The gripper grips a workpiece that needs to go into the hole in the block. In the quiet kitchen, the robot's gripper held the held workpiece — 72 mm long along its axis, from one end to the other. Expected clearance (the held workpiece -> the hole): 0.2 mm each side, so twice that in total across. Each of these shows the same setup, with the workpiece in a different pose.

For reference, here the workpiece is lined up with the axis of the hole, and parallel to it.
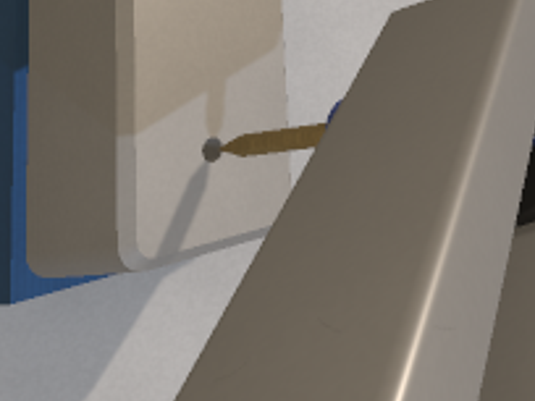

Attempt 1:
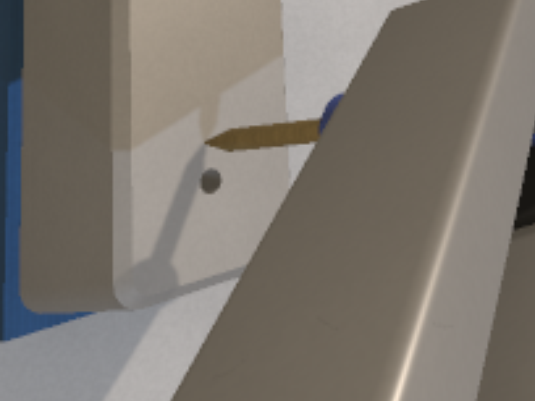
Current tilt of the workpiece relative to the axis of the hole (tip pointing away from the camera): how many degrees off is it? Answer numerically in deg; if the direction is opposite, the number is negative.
-3
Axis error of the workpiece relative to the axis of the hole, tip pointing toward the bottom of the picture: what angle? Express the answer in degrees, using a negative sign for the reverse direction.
-1
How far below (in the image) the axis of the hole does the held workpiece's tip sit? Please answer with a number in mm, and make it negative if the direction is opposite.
-5.5
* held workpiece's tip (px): [205, 142]
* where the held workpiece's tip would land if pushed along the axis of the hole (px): [204, 142]
